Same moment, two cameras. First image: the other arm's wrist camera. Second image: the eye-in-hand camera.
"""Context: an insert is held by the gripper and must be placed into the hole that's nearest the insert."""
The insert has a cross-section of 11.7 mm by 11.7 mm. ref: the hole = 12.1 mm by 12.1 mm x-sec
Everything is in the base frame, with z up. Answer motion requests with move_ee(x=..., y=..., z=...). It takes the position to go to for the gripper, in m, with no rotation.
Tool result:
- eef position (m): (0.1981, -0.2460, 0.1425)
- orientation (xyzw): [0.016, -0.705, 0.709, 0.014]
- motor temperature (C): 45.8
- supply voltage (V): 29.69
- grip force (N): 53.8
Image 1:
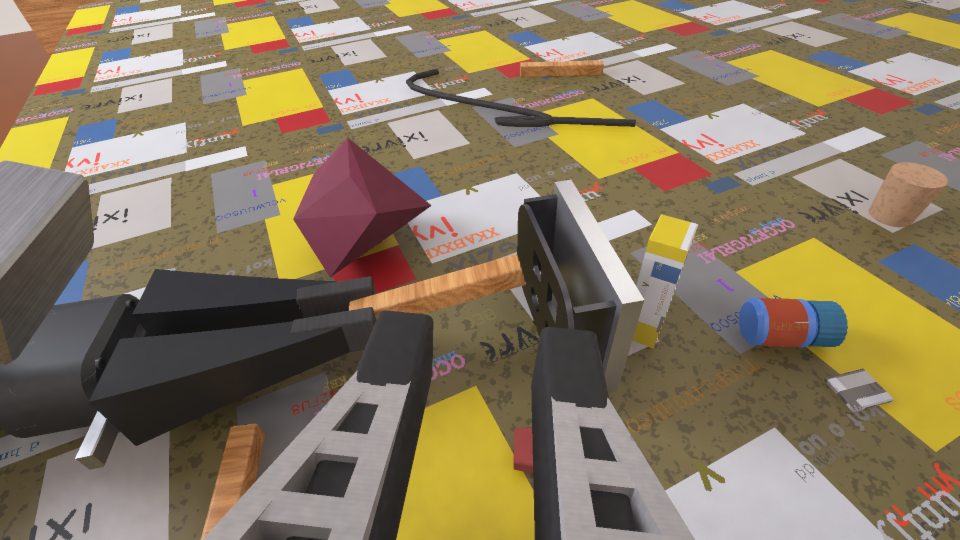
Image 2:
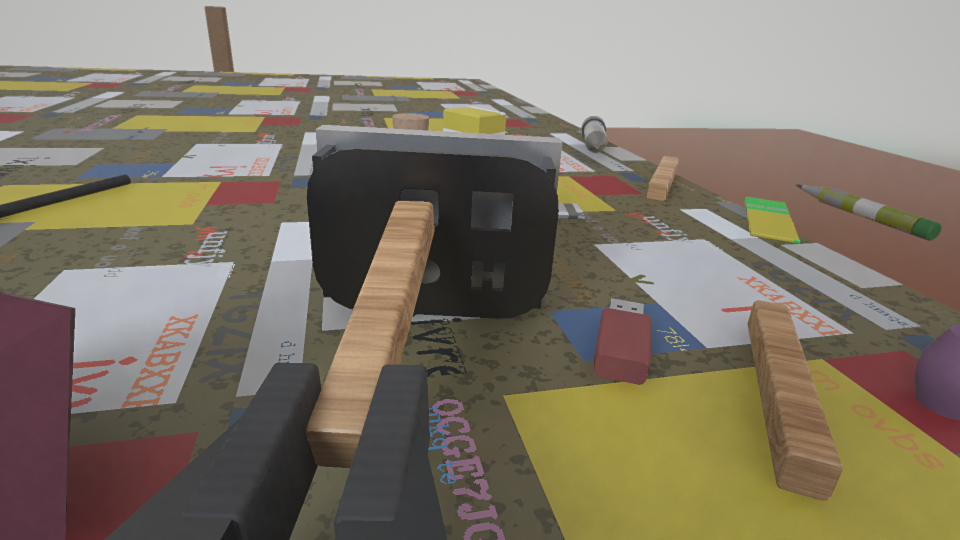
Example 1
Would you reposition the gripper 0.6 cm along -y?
move_ee(x=0.1981, y=-0.2520, z=0.1425)

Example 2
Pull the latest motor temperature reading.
45.8 C
